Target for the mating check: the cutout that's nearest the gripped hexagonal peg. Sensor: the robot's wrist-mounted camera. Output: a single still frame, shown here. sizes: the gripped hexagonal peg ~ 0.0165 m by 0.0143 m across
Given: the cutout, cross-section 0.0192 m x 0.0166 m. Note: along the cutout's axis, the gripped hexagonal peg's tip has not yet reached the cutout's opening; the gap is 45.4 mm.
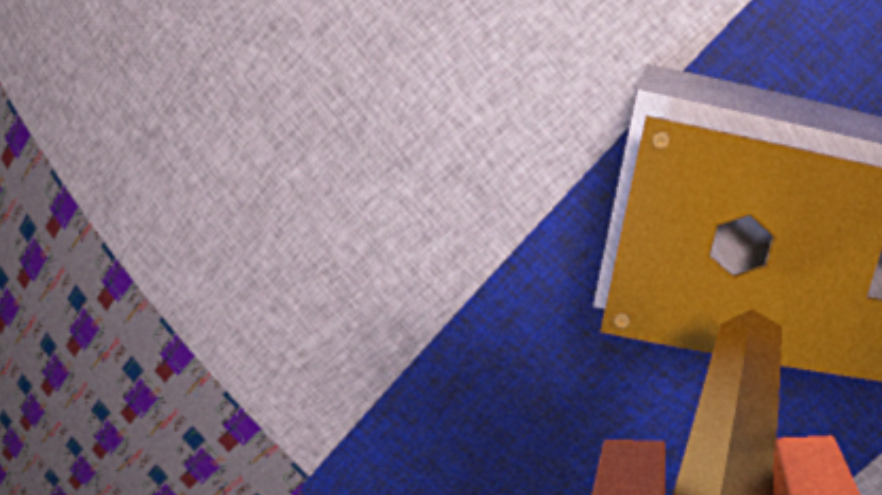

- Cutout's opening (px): (742, 247)
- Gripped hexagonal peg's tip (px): (750, 341)
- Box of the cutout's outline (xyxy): [711, 217, 772, 277]
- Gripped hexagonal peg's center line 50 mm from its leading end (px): (733, 451)
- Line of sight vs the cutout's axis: 19 degrees
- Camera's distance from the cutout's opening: 21.2 cm
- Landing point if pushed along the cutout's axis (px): (733, 274)
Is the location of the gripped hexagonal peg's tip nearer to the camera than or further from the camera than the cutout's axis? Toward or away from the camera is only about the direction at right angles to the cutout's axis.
Further
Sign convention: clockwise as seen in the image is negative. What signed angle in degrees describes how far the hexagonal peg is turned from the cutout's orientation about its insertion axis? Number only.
12
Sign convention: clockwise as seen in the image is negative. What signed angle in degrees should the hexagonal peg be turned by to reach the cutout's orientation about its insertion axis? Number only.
-12
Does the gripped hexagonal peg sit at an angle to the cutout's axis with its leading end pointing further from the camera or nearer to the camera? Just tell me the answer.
Further
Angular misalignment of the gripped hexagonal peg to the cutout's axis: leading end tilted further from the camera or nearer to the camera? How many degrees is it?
Further, 6 degrees
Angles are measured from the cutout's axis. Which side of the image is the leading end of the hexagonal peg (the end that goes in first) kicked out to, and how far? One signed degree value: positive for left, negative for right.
-8°
